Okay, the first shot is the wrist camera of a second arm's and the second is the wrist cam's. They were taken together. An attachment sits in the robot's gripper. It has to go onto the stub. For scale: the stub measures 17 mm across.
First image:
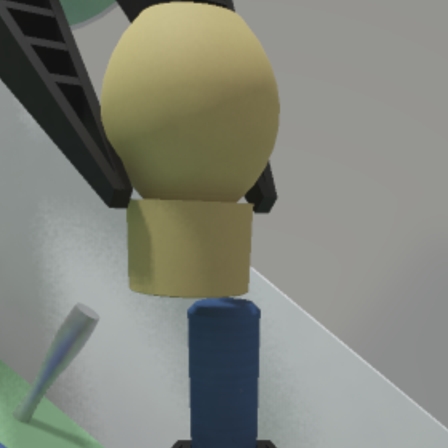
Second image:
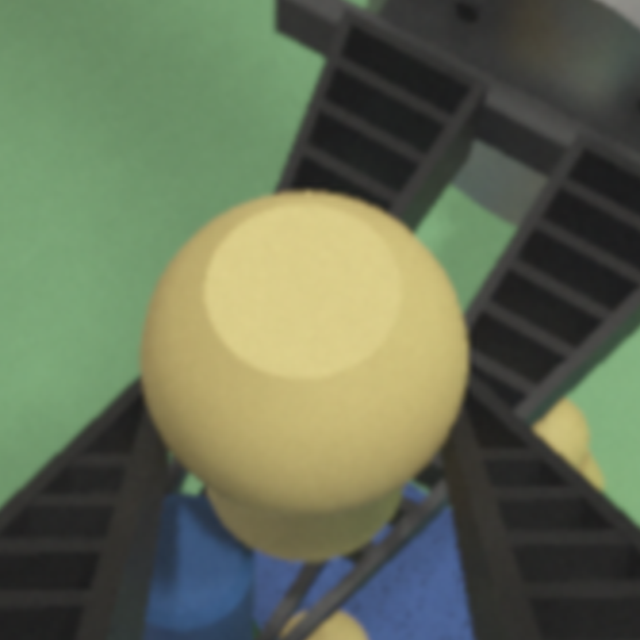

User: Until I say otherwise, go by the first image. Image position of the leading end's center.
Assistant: x=189, y=289

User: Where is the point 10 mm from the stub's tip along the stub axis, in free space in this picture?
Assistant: x=224, y=257

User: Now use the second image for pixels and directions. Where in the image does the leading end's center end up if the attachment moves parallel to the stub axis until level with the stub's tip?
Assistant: x=303, y=480

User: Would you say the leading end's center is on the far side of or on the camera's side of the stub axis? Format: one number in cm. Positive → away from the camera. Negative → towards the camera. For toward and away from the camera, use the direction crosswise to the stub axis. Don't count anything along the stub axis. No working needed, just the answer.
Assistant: 0.94

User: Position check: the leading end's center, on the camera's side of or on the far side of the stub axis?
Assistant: Far side

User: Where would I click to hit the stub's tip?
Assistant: x=183, y=556

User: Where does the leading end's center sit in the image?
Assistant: x=305, y=464

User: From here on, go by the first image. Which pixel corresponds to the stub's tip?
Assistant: x=224, y=302

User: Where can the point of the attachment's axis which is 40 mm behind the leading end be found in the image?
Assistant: x=191, y=52

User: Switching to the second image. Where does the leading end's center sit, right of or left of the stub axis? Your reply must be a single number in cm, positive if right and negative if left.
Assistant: 1.46

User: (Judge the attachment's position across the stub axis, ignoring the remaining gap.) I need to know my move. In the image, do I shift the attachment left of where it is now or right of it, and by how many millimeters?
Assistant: Left of it, 14.6 mm

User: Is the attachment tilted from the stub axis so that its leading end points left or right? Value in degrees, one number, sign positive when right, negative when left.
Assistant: 3

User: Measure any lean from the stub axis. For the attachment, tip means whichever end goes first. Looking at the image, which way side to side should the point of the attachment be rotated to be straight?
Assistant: Left

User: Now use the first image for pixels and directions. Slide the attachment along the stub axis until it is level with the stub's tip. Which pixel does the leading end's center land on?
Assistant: x=189, y=316
